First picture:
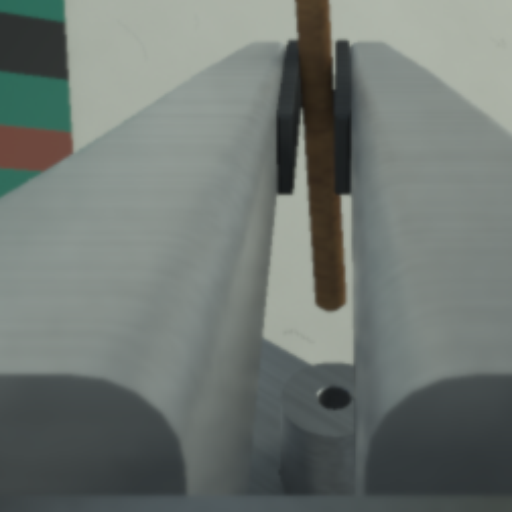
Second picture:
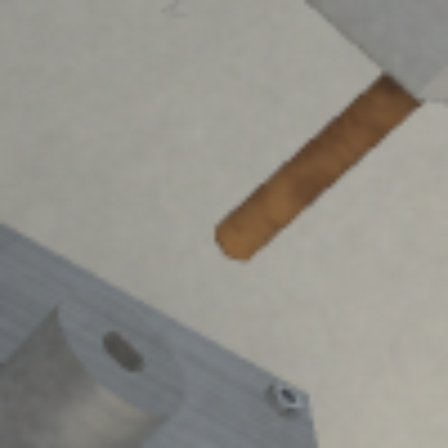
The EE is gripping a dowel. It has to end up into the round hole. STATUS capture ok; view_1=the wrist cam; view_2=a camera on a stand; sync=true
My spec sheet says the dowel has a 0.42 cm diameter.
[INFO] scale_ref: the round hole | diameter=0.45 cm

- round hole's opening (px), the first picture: (334, 397)
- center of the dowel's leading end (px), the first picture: (331, 305)
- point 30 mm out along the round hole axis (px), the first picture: (339, 195)
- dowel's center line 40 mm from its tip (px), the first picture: (312, 12)
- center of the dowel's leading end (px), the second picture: (226, 248)
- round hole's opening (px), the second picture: (123, 352)
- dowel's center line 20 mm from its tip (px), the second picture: (388, 101)
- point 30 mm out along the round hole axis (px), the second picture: (340, 128)
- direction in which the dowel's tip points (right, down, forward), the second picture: [-0.71, 0.59, 0.38]
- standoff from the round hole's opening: 14.1 mm
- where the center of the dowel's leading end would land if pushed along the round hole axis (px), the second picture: (127, 350)
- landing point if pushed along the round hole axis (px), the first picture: (328, 397)
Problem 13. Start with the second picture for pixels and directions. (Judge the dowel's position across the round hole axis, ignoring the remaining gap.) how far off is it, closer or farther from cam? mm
farther, 0.7 mm
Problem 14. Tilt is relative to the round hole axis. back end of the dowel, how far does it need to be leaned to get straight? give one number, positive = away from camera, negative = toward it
-3°
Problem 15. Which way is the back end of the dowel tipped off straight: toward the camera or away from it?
The back end is tipped away from the camera.
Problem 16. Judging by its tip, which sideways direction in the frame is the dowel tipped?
Left
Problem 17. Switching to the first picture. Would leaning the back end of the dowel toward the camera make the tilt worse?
No
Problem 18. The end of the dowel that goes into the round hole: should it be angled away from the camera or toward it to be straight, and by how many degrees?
Away from the camera, 2°
